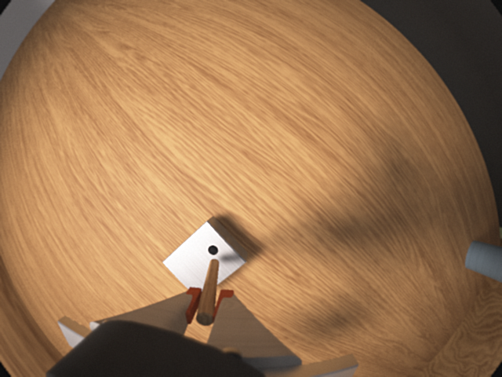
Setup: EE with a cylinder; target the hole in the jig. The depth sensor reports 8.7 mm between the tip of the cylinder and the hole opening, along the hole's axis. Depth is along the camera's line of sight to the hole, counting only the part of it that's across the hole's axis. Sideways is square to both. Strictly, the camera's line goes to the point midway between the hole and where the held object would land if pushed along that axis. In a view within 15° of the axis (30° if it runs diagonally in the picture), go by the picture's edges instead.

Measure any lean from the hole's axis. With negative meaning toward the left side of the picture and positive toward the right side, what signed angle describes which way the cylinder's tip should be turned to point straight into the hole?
+5°
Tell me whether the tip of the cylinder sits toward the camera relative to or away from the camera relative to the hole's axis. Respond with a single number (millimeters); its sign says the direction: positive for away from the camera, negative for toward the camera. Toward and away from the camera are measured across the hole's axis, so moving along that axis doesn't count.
5.9
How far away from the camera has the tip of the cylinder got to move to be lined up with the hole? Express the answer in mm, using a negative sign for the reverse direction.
-5.9
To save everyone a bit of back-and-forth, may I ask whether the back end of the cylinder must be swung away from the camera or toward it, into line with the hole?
Away
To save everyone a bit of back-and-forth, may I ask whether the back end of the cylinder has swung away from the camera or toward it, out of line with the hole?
Toward
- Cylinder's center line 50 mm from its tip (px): [209, 291]
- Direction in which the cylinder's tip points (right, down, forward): [-0.12, 0.05, 0.99]
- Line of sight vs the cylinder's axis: 20°
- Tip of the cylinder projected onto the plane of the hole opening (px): [216, 259]
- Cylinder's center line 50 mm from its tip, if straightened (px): [198, 294]
